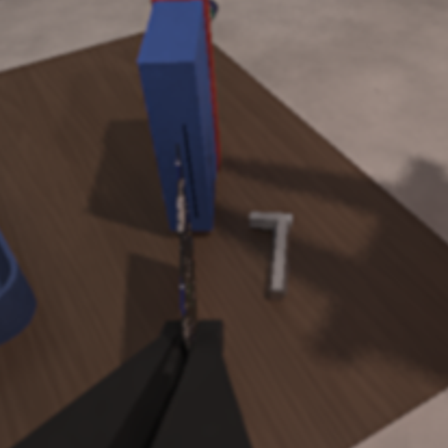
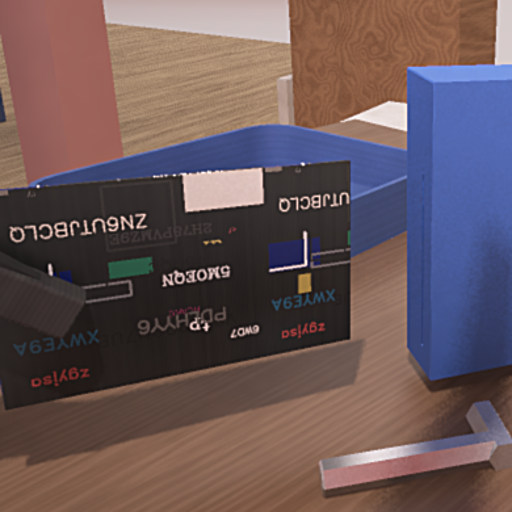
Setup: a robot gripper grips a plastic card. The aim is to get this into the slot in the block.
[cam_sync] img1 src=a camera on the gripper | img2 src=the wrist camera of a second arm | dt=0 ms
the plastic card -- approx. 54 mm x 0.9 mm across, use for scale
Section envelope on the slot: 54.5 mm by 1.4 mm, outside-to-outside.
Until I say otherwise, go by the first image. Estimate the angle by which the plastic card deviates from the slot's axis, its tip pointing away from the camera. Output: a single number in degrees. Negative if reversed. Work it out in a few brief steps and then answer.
Tip at (185, 196)
50 mm back along its center line: (189, 287)
If it were straight, that would be at (175, 290)
The difference has a component of 3.8 px closer to the camera
At about 1.73 px/mm, that's 3.8 / 1.73 = 2.2 mm
Its back end leans asin(2.2 / 50) = 3° that way, so its tip points farther from the camera
Final answer: 3
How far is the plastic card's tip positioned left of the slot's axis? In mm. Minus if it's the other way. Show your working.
Tip at (185, 196), slot at (191, 175)
Gap along the axis ≈ 21.4 mm
Pushed straight in, it lands at (189, 164)
Its miss has a component of 3.1 px left
Scale that way ≈ 2.23 px/mm
Offset = 3.1 / 2.23 = 1.4 mm
Final answer: 1.4
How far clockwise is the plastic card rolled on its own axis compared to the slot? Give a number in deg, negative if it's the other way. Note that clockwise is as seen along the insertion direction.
0
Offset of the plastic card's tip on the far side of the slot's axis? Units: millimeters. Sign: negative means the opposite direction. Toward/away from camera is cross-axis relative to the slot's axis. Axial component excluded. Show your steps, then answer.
The first image: tip at (185, 196), slot at (191, 175)
The second image: tip at (350, 253), slot at (422, 263)
Let g be the gap along the axis, d the offset away from the first image's camera, and s the offset to the right in the first image
s ≈ -1.4 mm
In the first image it looks 9.0 mm out along the axis: 0.64 g + 0.77 d = 9.0
In the second image it looks 19.6 mm out along the axis: 0.95 g + 0.18 d - 0.25 s = 19.6
Solving: g = 21.4 mm, d = -6.1 mm
Final answer: -6.1
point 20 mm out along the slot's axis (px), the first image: (187, 205)
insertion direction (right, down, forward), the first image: [0.00, -0.76, 0.65]
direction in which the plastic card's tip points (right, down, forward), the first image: [-0.10, -0.73, 0.67]
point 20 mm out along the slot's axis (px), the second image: (355, 272)
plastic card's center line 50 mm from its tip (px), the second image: (158, 281)
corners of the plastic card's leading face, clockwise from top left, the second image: (349, 164), (350, 165), (350, 335), (349, 333)
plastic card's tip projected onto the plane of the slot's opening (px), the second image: (422, 244)
